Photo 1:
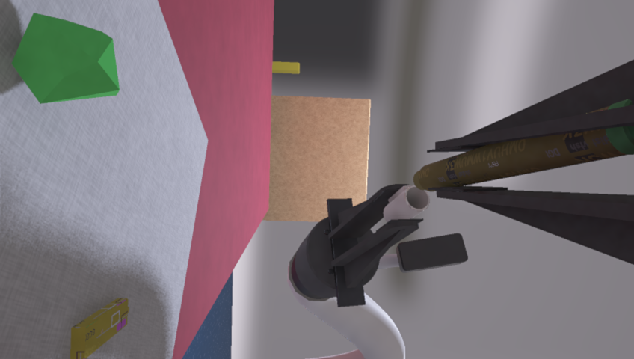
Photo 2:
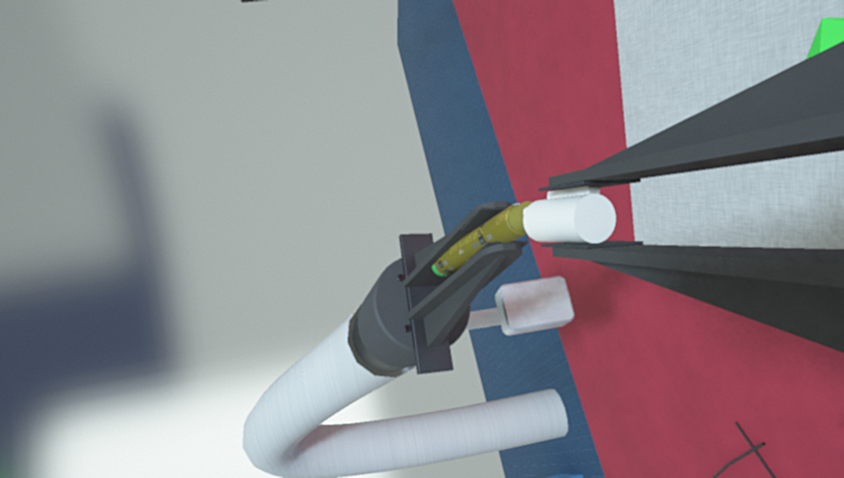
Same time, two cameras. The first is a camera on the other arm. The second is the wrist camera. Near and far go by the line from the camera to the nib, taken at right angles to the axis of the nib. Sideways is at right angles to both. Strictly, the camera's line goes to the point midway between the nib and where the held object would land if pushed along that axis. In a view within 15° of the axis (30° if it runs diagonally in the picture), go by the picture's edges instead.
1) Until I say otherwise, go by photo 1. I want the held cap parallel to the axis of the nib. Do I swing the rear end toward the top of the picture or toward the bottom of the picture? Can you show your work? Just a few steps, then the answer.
Leading end at [417, 197]
30 mm back along its center line: [395, 214]
If it were straight, that would be at [393, 202]
The difference has a component of 12.3 px toward the bottom of the picture
At about 1.65 px/mm, that's 12.3 / 1.65 = 7.5 mm
Its rear end leans asin(7.5 / 30) = 14° that way, so its leading end points toward the top of the picture
Final answer: Up
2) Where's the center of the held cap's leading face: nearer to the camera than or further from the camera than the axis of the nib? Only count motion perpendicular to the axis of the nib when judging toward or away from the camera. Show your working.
Photo 1: leading end at [417, 197], nib at [417, 181]
Photo 2: leading end at [541, 220], nib at [535, 209]
Let g be the gap along the axis, d the offset away from photo 1's camera, and s the offset downward in photo 1
s ≈ 8.4 mm
In photo 1 it looks 2.3 mm out along the axis: 0.49 g - 0.87 d + 0.04 s = 2.3
In photo 2 it looks 4.5 mm across the axis (down is positive): -0.57 d + 0.82 s = 4.5
Solving: g = 11.4 mm, d = 4.2 mm
Final answer: Further
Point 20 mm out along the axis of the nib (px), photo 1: [399, 185]
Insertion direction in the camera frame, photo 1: [0.24, -0.13, -0.96]
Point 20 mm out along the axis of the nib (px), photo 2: [564, 193]
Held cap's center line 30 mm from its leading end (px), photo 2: [592, 218]
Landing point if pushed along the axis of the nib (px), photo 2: [526, 229]
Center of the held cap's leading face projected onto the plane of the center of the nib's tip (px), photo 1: [428, 195]
